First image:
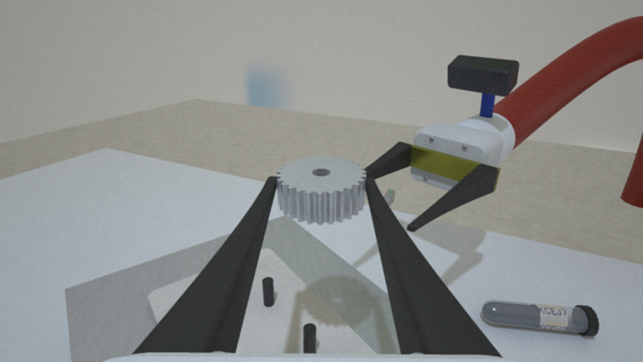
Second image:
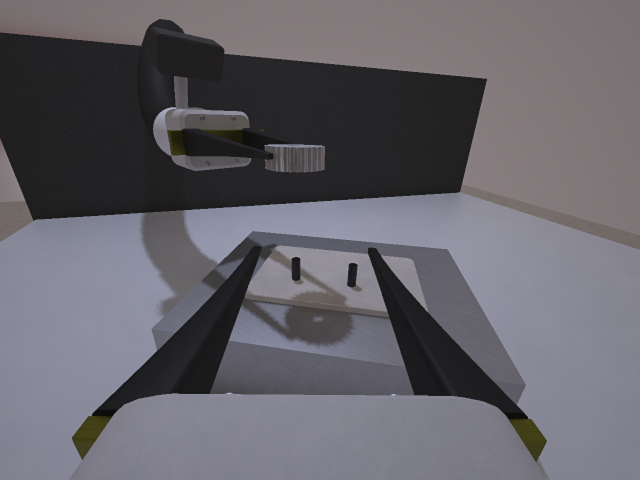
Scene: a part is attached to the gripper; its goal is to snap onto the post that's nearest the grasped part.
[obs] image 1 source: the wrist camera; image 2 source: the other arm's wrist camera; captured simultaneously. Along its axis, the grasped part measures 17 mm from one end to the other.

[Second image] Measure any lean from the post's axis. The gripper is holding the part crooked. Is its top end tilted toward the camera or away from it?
away

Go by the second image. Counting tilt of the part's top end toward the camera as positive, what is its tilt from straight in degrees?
-3°

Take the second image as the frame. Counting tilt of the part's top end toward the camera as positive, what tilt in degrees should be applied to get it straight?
3°

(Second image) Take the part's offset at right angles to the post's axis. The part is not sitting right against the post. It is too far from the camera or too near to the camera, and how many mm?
Too near to the camera, by 9.1 mm.

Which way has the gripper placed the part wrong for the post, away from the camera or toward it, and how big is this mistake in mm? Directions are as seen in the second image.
Toward the camera, 9.1 mm.

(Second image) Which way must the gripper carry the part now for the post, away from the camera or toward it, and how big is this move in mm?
Away from the camera, 9.1 mm.
